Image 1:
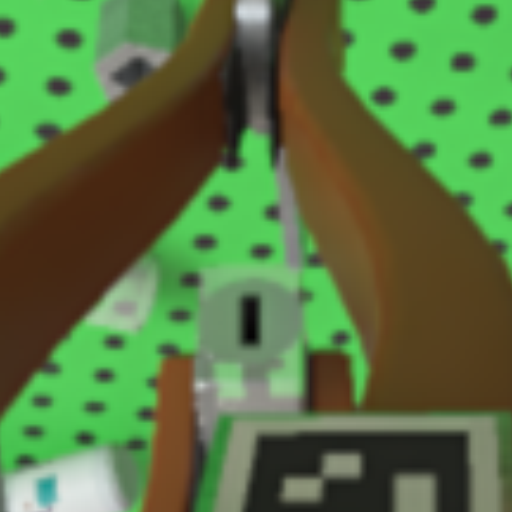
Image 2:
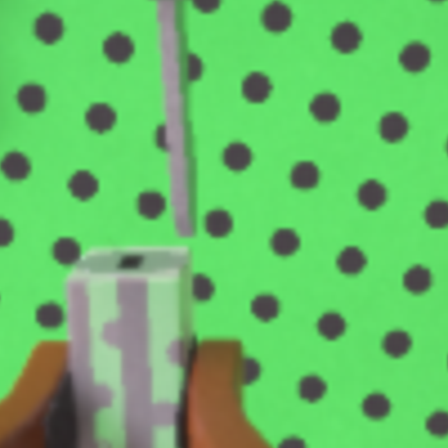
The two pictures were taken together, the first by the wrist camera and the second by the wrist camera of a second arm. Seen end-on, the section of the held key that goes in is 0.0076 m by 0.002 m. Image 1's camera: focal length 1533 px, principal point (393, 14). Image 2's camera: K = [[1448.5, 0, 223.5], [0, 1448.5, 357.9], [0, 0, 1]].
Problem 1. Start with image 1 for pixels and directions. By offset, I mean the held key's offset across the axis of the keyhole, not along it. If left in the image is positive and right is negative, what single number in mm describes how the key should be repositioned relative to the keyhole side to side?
+6.8 mm
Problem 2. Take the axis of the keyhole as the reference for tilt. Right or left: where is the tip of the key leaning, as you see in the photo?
right
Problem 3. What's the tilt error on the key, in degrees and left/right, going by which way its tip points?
2° right
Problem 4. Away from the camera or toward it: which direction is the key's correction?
Toward the camera.
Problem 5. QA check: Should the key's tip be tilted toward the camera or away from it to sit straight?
The tip should be tilted 2° away from the camera.
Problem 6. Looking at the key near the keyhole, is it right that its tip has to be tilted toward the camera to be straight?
No
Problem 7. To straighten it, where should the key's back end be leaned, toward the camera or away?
It should be leaned toward the camera.
